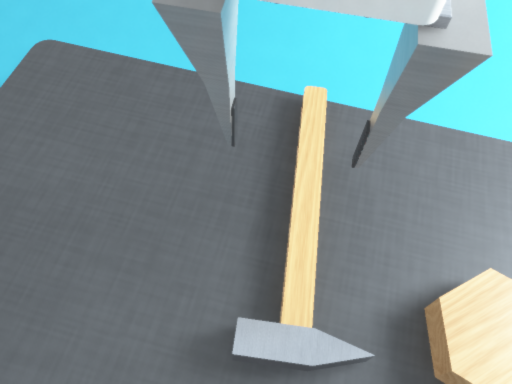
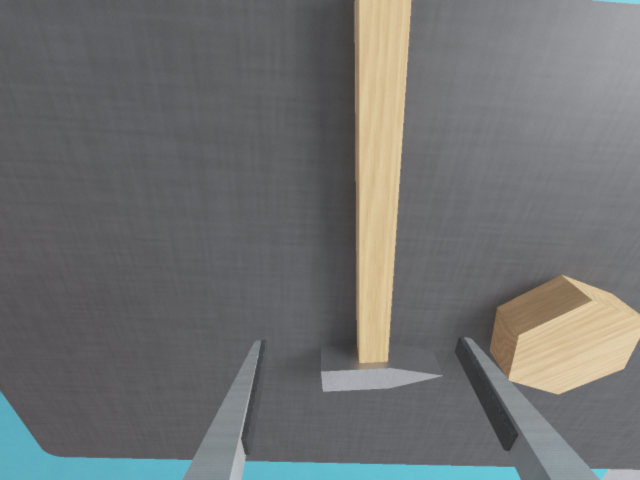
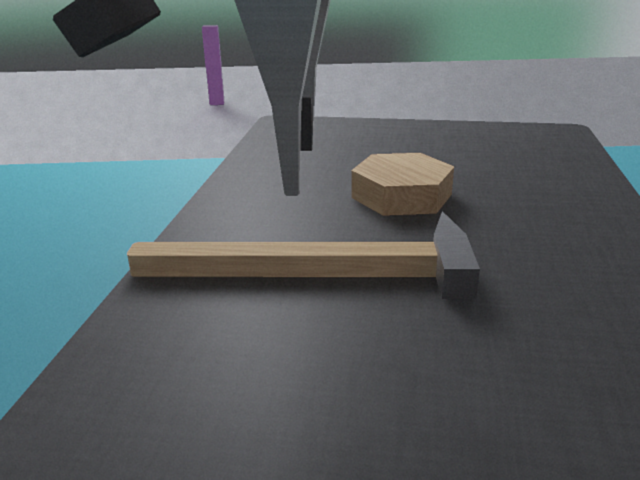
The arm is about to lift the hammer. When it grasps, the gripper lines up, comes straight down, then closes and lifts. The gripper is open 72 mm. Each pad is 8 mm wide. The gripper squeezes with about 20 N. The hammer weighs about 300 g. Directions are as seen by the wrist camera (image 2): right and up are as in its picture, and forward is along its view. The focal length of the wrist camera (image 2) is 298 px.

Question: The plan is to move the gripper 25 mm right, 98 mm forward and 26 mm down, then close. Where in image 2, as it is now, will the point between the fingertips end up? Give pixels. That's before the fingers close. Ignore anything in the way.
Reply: (377, 332)

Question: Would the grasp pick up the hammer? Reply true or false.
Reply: true

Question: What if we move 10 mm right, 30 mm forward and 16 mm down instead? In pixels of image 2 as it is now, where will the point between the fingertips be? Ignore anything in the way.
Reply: (373, 356)

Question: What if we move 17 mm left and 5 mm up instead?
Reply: (317, 332)

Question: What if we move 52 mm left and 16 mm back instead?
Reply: (210, 362)

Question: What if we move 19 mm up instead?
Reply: (362, 295)

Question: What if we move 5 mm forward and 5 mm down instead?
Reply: (360, 352)

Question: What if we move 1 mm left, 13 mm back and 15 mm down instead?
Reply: (365, 403)

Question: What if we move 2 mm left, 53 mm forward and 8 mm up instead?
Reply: (345, 297)

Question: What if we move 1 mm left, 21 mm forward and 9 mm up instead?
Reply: (353, 308)
